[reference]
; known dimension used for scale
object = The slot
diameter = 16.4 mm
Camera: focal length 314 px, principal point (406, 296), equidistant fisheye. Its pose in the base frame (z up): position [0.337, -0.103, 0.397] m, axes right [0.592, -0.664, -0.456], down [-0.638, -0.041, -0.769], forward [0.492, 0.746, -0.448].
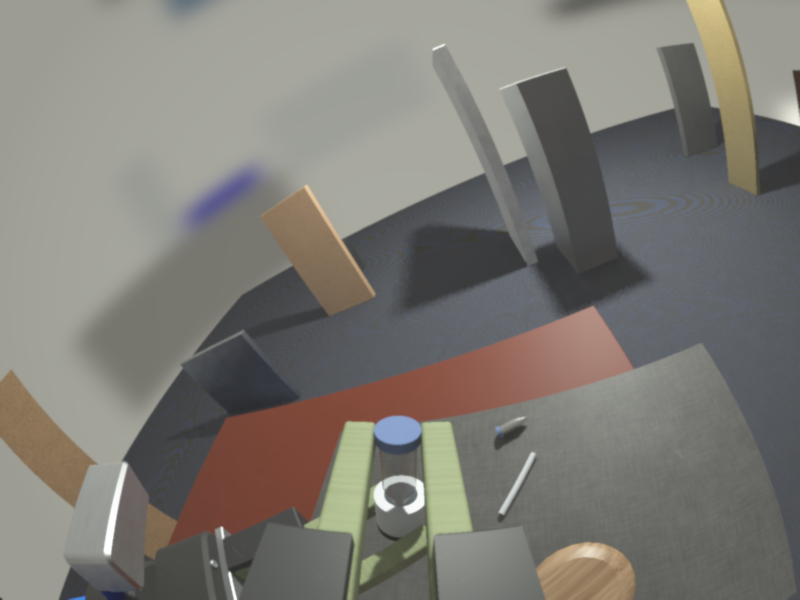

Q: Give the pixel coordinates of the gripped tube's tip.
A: (399, 503)

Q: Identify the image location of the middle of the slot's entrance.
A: (400, 494)

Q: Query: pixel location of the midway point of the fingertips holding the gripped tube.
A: (398, 432)

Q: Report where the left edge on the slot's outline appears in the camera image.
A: (383, 494)

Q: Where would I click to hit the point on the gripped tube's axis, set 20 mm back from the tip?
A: (399, 475)

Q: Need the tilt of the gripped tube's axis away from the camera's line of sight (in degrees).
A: 38

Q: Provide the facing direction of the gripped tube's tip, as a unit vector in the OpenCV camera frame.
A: [0.01, 0.97, 0.25]

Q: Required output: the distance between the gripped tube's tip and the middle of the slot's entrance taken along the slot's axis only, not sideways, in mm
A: 1.8

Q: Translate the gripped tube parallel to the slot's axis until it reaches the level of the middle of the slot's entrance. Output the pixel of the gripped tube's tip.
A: (400, 505)

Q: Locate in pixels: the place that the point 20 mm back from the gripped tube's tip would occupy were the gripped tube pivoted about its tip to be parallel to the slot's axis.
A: (399, 475)

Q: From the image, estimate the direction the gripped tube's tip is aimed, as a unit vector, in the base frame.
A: [-0.49, 0.14, -0.86]

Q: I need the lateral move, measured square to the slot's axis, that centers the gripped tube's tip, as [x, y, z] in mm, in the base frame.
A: [4.8, 5.2, -1.9]

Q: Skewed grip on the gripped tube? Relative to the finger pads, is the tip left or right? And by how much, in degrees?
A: 0 degrees

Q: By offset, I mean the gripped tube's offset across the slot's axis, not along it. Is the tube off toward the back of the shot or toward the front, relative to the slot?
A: Toward the front

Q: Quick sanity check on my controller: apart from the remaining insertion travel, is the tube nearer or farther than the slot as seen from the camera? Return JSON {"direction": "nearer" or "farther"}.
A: {"direction": "nearer"}

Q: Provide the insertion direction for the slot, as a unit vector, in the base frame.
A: [-0.49, 0.14, -0.86]

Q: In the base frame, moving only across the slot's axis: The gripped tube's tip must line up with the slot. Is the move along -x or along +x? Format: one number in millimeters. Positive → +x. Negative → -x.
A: 4.8

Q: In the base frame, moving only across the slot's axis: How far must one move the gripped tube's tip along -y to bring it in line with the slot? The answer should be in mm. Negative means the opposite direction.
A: -5.2
